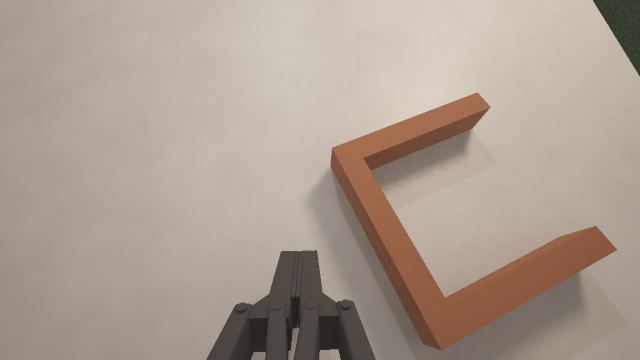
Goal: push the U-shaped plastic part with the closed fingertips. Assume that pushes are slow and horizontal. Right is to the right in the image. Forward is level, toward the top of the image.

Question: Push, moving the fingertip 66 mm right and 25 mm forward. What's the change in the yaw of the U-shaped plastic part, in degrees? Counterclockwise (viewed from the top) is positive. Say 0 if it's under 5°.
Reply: 0

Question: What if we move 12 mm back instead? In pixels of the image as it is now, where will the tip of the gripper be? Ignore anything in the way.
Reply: (299, 286)

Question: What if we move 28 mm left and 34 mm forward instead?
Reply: (258, 209)
